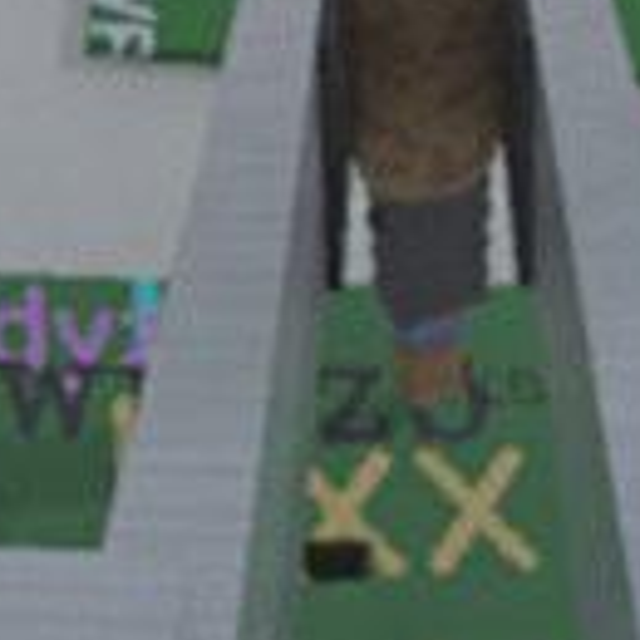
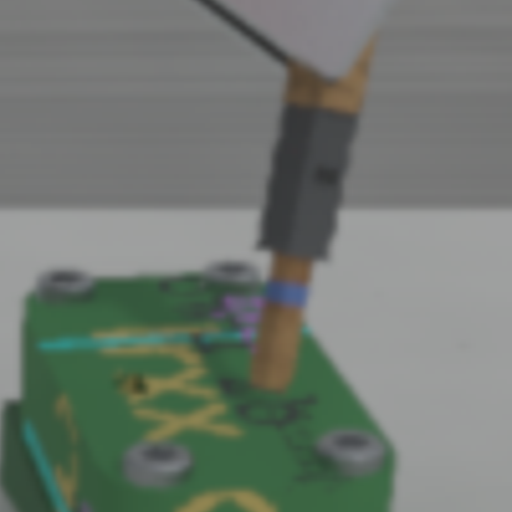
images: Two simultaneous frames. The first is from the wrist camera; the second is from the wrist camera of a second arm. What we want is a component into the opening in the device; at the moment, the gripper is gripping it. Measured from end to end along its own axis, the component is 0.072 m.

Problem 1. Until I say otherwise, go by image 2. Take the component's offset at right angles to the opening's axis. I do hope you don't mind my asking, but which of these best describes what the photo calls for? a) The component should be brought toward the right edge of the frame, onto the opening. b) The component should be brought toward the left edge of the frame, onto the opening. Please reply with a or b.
b
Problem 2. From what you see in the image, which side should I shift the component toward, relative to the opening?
The left
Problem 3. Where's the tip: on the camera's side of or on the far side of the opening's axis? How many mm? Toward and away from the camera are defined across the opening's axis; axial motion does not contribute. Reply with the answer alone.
5.2 mm to the camera's side
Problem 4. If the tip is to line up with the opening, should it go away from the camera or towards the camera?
Away
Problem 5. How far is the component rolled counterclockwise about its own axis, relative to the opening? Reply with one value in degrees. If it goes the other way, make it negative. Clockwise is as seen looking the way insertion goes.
14
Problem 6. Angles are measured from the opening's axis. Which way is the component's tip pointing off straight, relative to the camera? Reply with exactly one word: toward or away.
toward
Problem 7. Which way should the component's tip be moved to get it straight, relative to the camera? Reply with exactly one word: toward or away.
away
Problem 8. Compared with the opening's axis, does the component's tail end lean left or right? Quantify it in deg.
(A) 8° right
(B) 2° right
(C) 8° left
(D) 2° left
A
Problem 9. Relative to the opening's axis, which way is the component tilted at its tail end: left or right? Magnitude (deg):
8° right
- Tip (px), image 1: [432, 392]
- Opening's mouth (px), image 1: [336, 560]
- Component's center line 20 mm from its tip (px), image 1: [429, 228]
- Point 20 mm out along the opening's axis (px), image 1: [412, 463]
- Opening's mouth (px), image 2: [129, 383]
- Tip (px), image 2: [266, 387]
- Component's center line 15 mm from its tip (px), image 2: [295, 237]
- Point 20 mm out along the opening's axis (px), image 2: [136, 194]
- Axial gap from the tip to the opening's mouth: 2.0 mm
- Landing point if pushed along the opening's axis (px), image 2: [264, 406]
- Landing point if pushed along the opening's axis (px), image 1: [424, 402]
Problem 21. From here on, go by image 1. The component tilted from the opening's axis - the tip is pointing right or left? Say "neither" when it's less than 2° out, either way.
Right
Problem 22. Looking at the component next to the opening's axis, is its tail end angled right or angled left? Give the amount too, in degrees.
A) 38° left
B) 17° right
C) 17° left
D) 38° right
C
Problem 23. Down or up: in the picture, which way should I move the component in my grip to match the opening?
down
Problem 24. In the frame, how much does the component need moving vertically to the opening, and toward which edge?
13.6 mm, toward the bottom edge
